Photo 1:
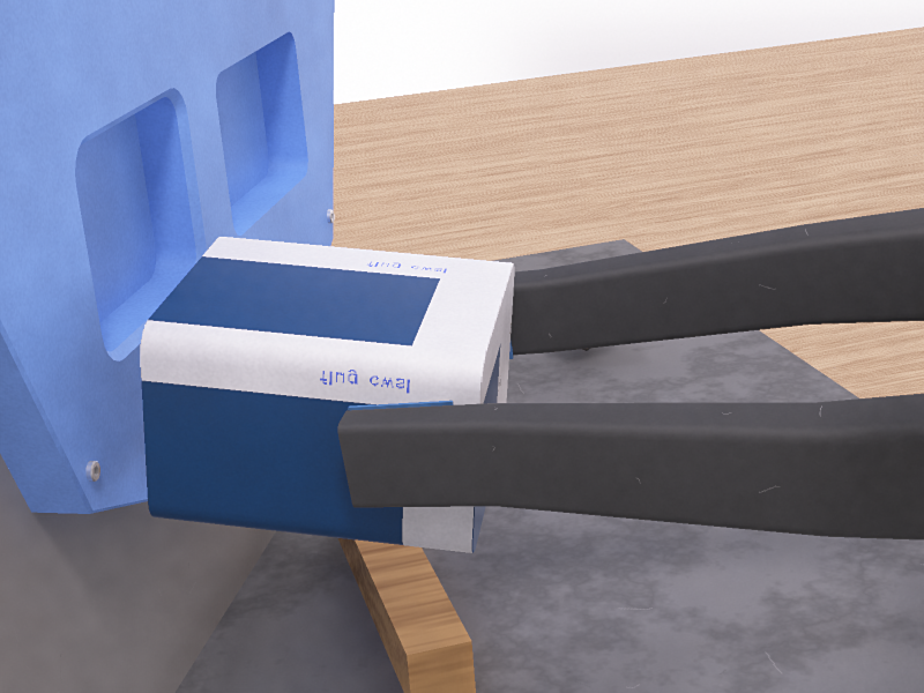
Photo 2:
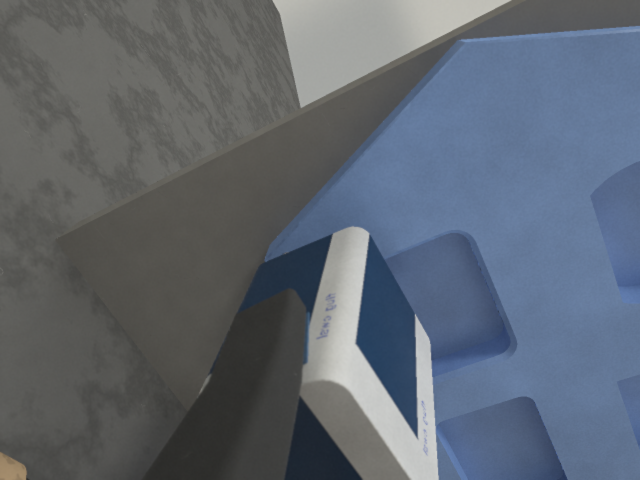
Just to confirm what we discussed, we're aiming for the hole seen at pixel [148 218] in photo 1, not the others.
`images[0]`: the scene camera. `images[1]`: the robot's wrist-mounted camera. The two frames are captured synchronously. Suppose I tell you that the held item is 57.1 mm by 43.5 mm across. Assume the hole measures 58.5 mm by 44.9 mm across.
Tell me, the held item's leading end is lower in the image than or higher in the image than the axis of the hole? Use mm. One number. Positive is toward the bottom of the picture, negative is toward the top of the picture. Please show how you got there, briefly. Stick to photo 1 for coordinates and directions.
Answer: Leading end at (188, 370), hole at (148, 218)
Gap along the axis ≈ 15.6 mm
Pushed straight in, it lands at (120, 369)
Its miss has a component of 151.1 px toward the bottom of the picture
Scale that way ≈ 4.57 px/mm
Offset = 151.1 / 4.57 = 33.1 mm
Answer: 33.1
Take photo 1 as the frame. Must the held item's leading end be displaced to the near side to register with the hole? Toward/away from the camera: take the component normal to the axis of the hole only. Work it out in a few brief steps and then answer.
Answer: Photo 1: leading end at (188, 370), hole at (148, 218)
Photo 2: leading end at (344, 309), hole at (435, 315)
Let g be the gap along the axis, d the offset away from photo 1's camera, and s the offset downward in photo 1
s ≈ 33.0 mm
In photo 1 it looks 7.4 mm out along the axis: 0.92 g + 0.4 d - 0.02 s = 7.4
In photo 2 it looks -8.8 mm out along the axis: 0.56 g + 0.81 d - 0.15 s = -8.8
Solving: g = 15.5 mm, d = -15.5 mm
Answer: No
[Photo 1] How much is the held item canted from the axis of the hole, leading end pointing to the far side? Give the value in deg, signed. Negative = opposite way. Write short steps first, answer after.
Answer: If it were straight, the held item would be seen about 68° from end-on
It's seen about 73° from end-on
Its rear end leans 73 - 68 = 5° to the far side, so its leading end points to the near side
Answer: -5
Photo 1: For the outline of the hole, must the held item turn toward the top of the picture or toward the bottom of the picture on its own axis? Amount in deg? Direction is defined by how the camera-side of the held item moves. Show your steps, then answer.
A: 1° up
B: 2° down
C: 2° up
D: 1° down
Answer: Across its leading end, its midline runs from (185, 275) to (192, 460)
Matched to the hole, that would run from (186, 273) to (191, 462)
So it's rolled about 2° toward the bottom of the picture
Answer: C
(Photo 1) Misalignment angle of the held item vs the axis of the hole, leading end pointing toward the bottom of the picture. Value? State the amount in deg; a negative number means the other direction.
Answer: -6
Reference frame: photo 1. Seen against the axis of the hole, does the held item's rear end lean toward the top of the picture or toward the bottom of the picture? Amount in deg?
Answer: 6° down
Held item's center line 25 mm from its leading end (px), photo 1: (304, 382)
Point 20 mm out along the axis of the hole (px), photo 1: (232, 217)
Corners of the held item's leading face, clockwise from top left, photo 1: (224, 229), (229, 403), (148, 527), (138, 329)
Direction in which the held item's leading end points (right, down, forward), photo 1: [-0.99, -0.10, 0.11]
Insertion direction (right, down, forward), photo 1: [-0.98, 0.00, 0.20]
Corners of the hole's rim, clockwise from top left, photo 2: (349, 276), (464, 229), (516, 352), (410, 388)
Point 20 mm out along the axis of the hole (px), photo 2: (443, 347)
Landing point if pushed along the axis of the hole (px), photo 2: (345, 287)
